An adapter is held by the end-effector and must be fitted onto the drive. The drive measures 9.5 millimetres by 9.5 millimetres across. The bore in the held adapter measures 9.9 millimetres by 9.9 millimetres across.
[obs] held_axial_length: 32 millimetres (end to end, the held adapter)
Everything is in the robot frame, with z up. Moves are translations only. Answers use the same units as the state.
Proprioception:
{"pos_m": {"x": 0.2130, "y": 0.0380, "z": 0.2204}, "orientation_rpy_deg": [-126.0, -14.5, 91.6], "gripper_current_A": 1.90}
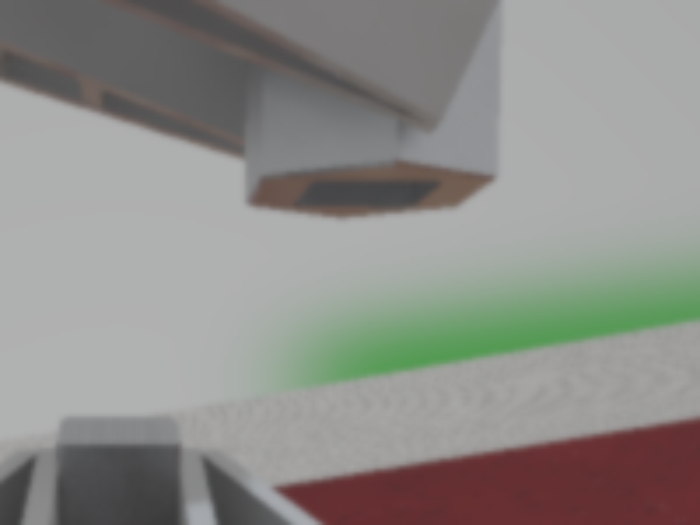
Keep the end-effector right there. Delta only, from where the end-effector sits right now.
{"x": 0.0000, "y": 0.0000, "z": 0.0000}
